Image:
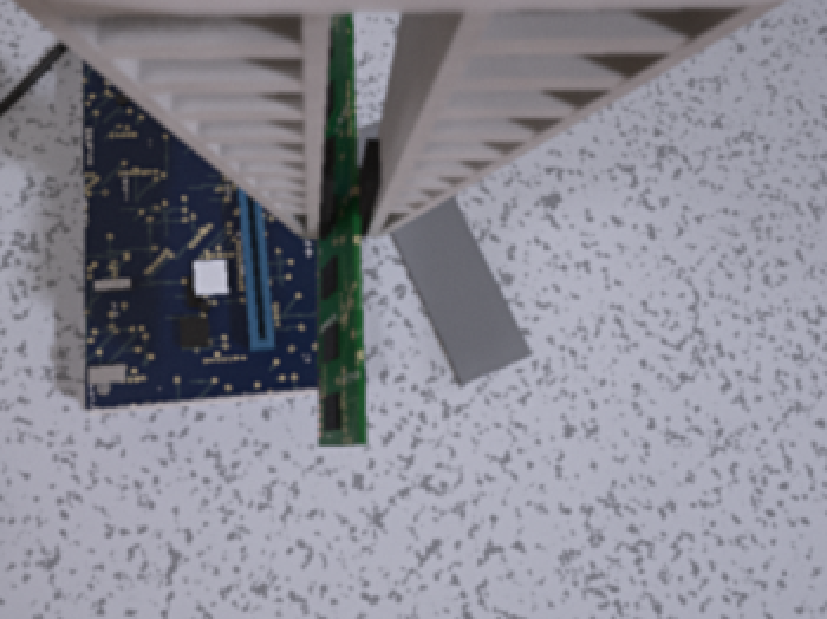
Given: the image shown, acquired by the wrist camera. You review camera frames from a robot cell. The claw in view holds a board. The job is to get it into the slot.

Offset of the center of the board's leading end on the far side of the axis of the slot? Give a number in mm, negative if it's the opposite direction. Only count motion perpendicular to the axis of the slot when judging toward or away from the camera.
-27.5
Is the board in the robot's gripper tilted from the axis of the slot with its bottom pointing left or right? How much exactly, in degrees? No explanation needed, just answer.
left, 6 degrees
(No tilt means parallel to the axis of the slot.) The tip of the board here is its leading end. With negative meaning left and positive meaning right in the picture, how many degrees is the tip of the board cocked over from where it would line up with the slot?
-6°
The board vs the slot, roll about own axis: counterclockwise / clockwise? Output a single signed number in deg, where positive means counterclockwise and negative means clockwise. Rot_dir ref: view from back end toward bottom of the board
-6
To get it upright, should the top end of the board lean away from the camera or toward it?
toward
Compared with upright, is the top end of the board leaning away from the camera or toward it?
away
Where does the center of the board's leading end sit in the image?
[318, 237]
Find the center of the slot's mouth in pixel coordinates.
[249, 185]
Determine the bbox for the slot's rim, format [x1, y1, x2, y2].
[235, 55, 265, 332]
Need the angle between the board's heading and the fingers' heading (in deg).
12 degrees
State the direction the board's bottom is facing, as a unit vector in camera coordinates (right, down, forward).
[-0.18, 0.29, 0.94]
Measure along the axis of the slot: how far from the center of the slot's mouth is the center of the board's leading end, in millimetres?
40.2 mm
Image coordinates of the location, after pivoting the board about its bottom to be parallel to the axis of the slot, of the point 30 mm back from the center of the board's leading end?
[336, 190]
